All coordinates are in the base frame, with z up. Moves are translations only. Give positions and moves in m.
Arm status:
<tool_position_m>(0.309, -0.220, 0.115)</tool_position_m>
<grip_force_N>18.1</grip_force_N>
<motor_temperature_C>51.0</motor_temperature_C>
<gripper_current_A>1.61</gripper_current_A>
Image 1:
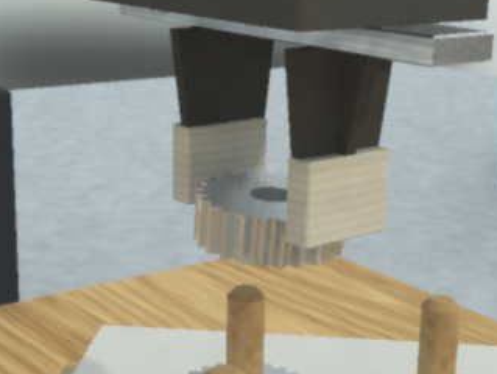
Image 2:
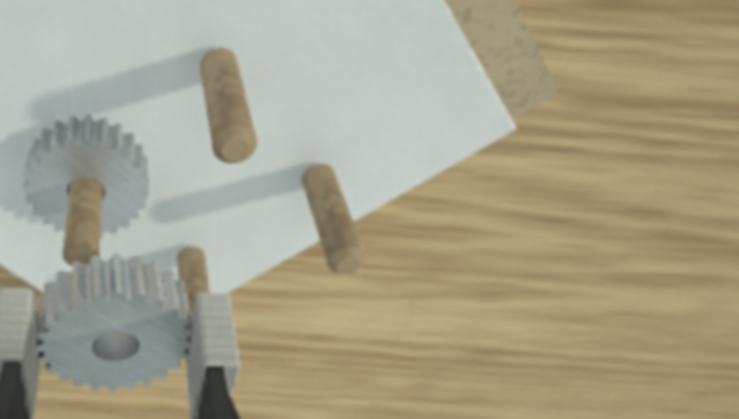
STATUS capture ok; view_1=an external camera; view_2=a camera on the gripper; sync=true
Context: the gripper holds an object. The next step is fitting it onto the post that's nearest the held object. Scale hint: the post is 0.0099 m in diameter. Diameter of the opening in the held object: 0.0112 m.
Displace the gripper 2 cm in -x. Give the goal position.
(0.289, -0.220, 0.115)

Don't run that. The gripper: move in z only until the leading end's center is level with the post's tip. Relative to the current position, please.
(0.000, 0.000, -0.015)
